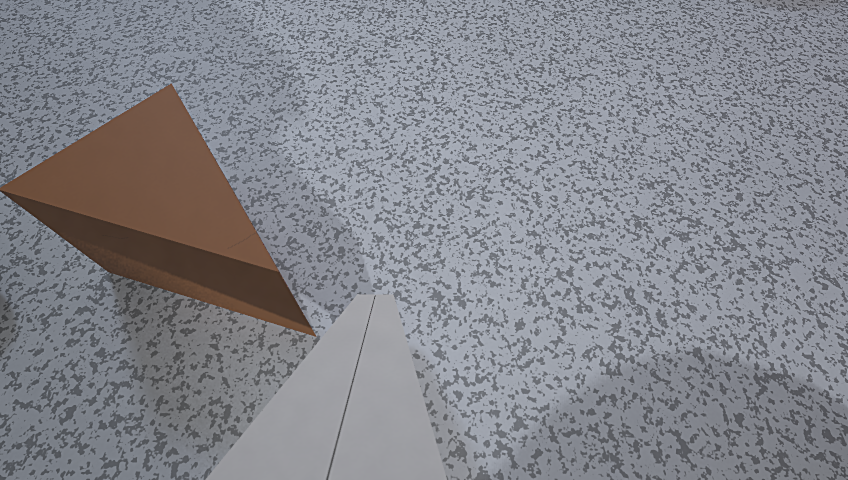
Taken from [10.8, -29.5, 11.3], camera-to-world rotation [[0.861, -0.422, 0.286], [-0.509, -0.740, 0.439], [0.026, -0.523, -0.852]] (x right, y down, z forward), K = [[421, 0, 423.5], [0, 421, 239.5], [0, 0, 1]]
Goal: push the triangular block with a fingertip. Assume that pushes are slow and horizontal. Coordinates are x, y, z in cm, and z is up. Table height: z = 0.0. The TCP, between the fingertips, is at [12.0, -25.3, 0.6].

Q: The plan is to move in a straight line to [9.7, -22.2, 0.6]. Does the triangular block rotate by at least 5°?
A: Yes.
